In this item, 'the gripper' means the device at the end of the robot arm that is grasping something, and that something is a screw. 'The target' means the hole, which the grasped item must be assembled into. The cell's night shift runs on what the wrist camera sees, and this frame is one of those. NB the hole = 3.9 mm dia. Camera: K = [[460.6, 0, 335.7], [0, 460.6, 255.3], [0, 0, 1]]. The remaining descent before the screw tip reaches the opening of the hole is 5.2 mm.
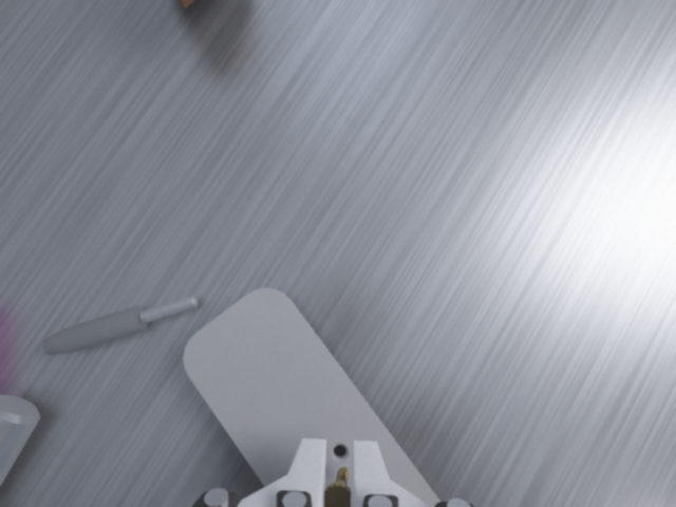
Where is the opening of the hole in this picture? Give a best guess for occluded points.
(339, 452)

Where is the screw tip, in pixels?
(343, 472)

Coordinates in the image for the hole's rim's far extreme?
(339, 459)

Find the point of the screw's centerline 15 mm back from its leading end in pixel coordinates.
(338, 494)

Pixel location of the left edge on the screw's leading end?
(338, 471)

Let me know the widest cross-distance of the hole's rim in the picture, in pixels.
14 px

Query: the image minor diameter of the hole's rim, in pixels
13 px

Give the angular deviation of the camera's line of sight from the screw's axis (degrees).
19.8°

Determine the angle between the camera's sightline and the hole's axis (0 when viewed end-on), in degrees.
14.9°

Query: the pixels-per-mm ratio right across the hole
3.5

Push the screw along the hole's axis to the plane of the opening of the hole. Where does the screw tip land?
(343, 466)

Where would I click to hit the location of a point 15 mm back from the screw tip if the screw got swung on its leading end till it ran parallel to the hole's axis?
(343, 492)

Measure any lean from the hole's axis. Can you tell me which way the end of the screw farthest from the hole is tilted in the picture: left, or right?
Left

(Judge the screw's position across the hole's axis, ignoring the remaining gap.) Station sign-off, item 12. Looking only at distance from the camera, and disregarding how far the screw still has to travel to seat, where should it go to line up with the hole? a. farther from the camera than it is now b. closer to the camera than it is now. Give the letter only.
b

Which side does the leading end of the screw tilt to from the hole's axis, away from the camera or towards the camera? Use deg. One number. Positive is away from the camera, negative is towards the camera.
-2.5

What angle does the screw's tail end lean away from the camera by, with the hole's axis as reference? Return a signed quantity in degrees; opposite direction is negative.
2.5

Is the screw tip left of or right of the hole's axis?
Right

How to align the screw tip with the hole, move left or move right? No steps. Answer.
Left

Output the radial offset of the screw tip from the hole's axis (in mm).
3.9 mm
